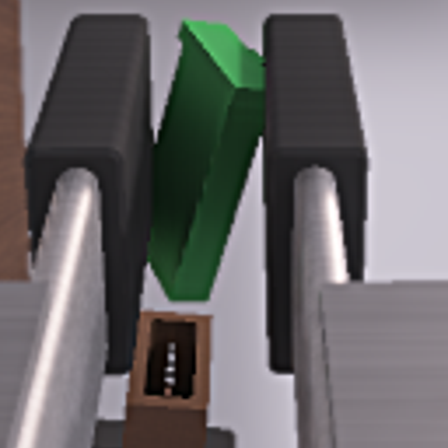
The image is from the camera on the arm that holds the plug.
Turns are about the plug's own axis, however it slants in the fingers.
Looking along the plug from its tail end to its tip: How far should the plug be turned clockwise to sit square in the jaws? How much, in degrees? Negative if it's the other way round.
+23
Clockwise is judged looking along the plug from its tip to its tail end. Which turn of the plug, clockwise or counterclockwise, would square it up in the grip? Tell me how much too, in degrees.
Counterclockwise, 23 degrees
